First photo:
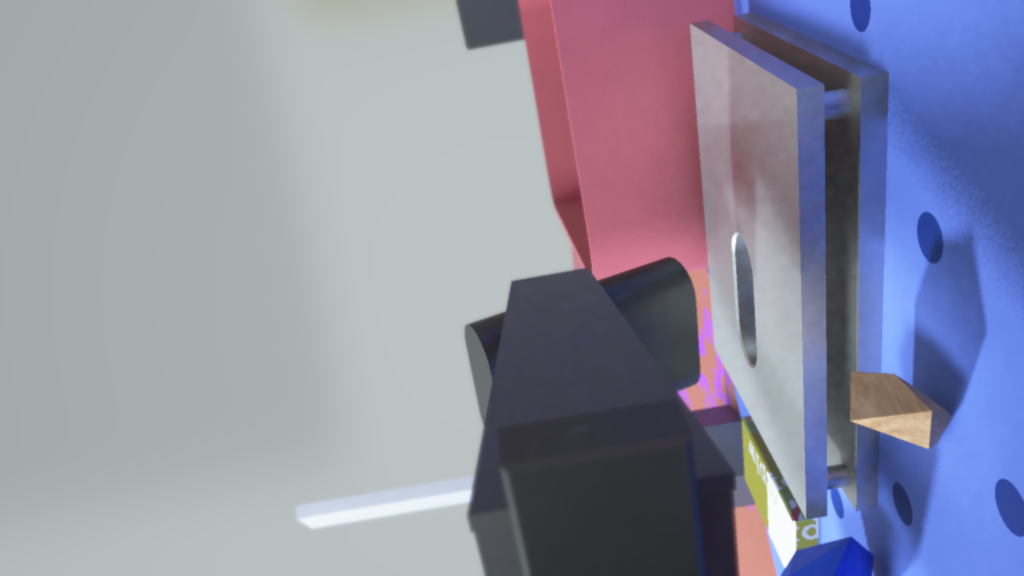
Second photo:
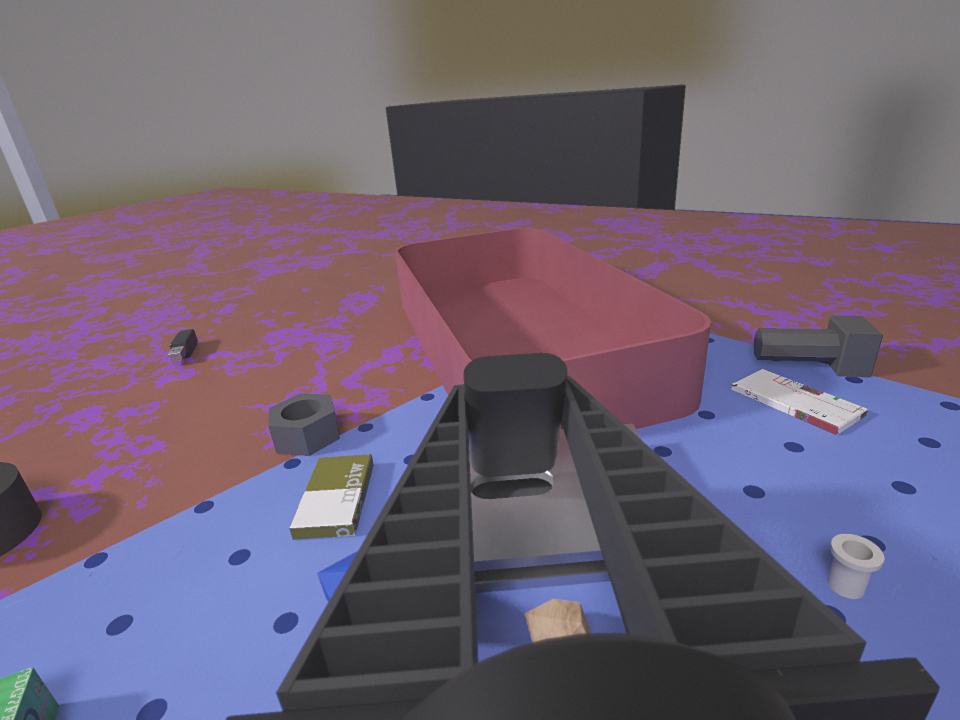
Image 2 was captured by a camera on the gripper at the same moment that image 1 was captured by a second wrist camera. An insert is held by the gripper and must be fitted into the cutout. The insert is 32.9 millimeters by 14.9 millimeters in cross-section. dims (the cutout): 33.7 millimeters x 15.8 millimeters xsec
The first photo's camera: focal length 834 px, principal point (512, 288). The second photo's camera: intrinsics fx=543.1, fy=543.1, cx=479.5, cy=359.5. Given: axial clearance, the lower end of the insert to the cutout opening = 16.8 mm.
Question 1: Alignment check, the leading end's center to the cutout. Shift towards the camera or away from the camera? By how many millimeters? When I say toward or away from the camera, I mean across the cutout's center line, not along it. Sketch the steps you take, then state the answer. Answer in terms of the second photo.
The second photo: leading end at (513, 458), cutout at (511, 483)
The first photo: leading end at (679, 322), cutout at (744, 301)
Let g be the gap along the axis, d the offset away from the second photo's camera, and s the offset to the right in the second photo
s ≈ 1.1 mm
In the second photo it looks 9.3 mm out along the axis: 0.77 g + 0.63 d = 9.3
In the first photo it looks 15.1 mm out along the axis: 0.97 g + 0.19 d - 0.13 s = 15.1
Solving: g = 16.9 mm, d = -5.8 mm
Answer: 5.8 mm away

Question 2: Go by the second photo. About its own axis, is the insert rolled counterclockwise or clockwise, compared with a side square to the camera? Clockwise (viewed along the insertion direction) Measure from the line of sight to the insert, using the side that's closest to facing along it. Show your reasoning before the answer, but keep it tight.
Across its leading end, its midline runs from (470, 461) to (555, 455)
Square to the camera, that would run from (470, 456) to (556, 459)
So it's rolled about 7° counterclockwise
Answer: Counterclockwise

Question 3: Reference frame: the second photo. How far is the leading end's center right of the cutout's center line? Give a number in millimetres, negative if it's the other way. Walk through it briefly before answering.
Leading end at (513, 458), cutout at (511, 483)
Gap along the axis ≈ 16.8 mm
Pushed straight in, it lands at (515, 492)
Its miss has a component of 2.7 px right
Scale that way ≈ 2.51 px/mm
Offset = 2.7 / 2.51 = 1.1 mm
Answer: 1.1

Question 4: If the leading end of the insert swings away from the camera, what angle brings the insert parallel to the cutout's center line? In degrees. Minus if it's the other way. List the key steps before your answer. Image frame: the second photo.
If it were straight, the insert would be seen about 53° from end-on
It's seen about 33° from end-on
Its back end leans 53 - 33 = 20° towards the camera, so its leading end points away from the camera
Answer: -20

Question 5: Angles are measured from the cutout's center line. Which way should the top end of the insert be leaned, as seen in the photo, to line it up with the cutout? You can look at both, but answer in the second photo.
Left

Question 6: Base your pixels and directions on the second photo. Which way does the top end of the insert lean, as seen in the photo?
Right
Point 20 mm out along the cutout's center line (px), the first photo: (661, 315)
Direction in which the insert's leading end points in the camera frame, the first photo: [0.91, -0.30, 0.29]
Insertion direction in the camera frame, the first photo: [0.98, -0.17, -0.03]
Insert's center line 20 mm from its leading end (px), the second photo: (514, 426)
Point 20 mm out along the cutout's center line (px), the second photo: (509, 442)
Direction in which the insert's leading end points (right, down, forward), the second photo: [0.03, 0.68, 0.73]
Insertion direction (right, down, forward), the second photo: [0.07, 0.89, 0.44]
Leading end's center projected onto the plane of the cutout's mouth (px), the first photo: (751, 309)
